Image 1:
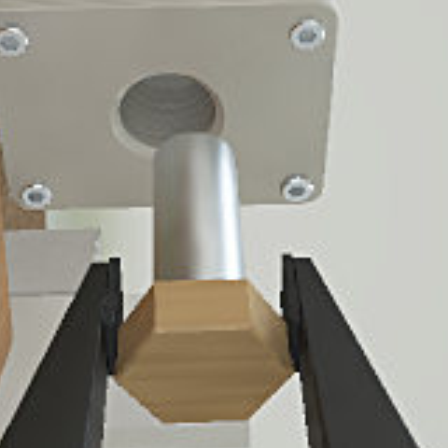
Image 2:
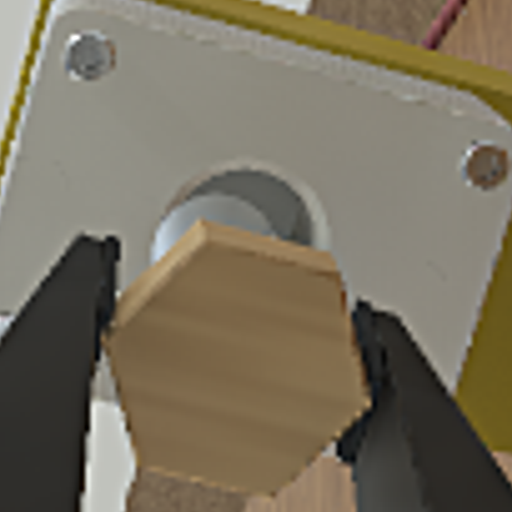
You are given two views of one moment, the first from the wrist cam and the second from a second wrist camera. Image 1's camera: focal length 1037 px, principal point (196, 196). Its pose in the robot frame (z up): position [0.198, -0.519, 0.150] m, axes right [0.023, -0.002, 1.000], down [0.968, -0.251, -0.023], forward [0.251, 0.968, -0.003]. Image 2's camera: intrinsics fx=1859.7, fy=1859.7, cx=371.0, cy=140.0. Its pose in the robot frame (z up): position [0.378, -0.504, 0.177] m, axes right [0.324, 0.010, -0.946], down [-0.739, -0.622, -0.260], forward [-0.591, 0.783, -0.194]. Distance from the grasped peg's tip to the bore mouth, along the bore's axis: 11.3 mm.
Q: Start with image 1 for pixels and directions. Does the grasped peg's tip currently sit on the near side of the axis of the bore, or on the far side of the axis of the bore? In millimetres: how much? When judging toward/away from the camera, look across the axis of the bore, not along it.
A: 0.2 mm to the far side

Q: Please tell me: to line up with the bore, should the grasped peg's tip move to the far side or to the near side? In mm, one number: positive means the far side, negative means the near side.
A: -0.2

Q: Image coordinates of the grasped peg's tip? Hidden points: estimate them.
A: (193, 160)

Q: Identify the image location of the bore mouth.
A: (167, 118)

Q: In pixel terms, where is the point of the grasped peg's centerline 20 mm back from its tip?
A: (197, 245)

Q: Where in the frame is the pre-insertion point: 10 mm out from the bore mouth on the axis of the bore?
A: (167, 155)

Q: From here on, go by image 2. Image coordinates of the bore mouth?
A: (244, 242)

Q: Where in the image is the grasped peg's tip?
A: (214, 253)

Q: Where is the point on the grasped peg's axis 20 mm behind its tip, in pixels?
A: (224, 298)

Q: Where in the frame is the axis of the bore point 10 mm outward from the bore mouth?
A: (251, 262)

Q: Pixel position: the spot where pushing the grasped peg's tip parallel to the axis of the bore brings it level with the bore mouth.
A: (208, 230)

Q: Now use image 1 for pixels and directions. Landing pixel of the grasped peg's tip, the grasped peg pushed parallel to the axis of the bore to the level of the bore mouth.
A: (193, 119)
